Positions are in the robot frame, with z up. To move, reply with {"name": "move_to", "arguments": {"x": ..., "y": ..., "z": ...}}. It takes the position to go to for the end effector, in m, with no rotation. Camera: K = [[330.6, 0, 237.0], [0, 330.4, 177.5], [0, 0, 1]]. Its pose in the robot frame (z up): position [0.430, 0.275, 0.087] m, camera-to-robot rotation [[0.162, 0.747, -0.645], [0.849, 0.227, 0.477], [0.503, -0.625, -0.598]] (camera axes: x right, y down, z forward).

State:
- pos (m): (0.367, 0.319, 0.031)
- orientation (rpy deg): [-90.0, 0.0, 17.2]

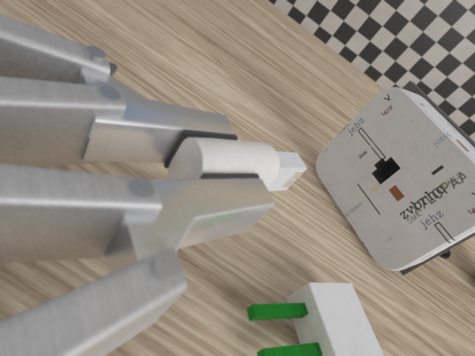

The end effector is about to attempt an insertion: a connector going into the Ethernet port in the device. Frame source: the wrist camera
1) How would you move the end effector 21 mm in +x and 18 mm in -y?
{"name": "move_to", "arguments": {"x": 0.388, "y": 0.301, "z": 0.031}}
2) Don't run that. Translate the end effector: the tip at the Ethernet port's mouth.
{"name": "move_to", "arguments": {"x": 0.347, "y": 0.381, "z": 0.032}}
